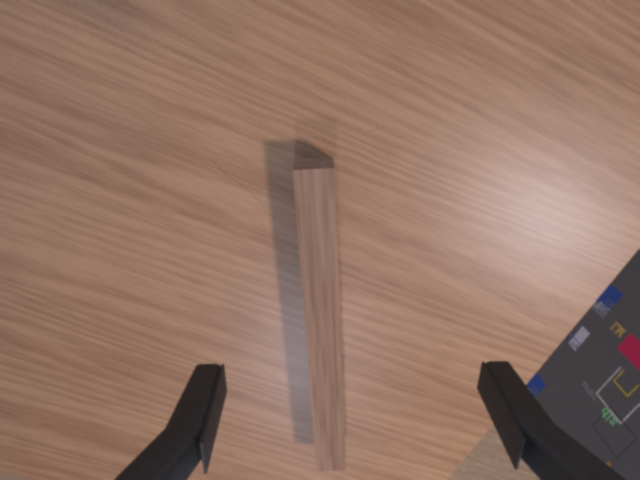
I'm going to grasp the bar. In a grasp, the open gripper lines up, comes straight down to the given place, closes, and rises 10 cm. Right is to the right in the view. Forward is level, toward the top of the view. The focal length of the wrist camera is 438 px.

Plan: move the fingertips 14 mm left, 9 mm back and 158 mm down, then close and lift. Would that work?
Yes.

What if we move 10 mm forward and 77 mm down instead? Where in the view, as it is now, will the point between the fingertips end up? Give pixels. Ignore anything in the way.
[338, 230]

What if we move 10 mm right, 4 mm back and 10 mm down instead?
[384, 362]

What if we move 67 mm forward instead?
[363, 120]

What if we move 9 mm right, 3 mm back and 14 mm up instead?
[392, 424]

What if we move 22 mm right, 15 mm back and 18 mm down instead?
[414, 371]

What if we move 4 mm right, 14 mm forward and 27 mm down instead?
[359, 279]

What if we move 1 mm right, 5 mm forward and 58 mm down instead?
[343, 260]
